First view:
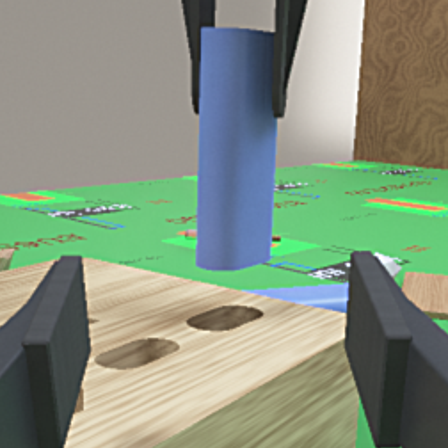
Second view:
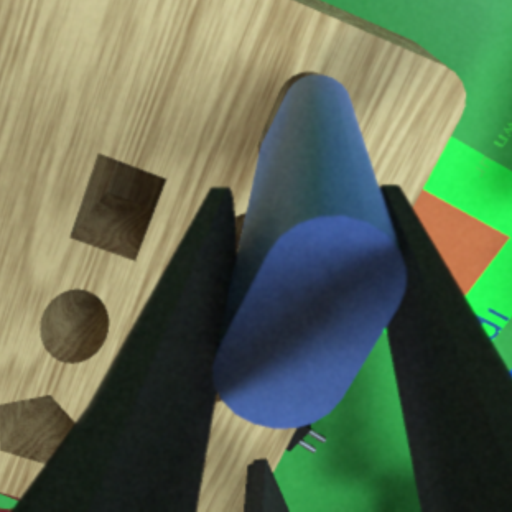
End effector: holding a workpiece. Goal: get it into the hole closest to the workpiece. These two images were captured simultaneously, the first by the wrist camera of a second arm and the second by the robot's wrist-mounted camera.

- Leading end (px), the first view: (234, 261)
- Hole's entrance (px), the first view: (225, 317)
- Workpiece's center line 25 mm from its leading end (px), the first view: (236, 196)
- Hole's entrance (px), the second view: (299, 126)
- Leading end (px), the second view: (304, 132)
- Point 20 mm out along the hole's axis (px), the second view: (299, 147)
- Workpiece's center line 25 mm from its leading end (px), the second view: (304, 165)
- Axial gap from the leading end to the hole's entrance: 21.1 mm
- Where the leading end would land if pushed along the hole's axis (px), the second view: (304, 112)
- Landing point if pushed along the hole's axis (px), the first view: (232, 314)

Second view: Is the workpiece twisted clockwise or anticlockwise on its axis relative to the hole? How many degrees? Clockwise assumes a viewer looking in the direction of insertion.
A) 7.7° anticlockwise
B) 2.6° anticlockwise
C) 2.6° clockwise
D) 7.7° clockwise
C

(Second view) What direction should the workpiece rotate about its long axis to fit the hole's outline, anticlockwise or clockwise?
Anticlockwise

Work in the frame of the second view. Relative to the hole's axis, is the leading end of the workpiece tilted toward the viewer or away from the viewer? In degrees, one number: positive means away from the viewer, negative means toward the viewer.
0.0

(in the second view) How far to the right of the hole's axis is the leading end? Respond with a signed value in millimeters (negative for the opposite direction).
+1.5

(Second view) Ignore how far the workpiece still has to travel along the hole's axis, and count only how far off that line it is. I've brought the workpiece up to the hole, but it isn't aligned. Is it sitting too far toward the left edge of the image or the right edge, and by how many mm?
The right edge, 1.5 mm

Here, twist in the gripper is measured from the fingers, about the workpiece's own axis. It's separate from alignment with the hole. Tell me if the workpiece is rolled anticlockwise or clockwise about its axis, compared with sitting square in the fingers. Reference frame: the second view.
Clockwise

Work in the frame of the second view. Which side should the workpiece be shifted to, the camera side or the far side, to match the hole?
The far side, 4.6 mm.

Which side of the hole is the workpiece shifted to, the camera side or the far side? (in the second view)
The camera side, 4.6 mm.

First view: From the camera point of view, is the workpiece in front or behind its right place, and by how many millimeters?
Behind, 4.3 mm

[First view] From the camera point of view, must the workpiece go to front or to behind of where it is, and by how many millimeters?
To front, 4.3 mm

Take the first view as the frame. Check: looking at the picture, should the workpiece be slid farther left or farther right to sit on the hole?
Farther left

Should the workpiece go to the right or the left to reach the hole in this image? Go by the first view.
The left
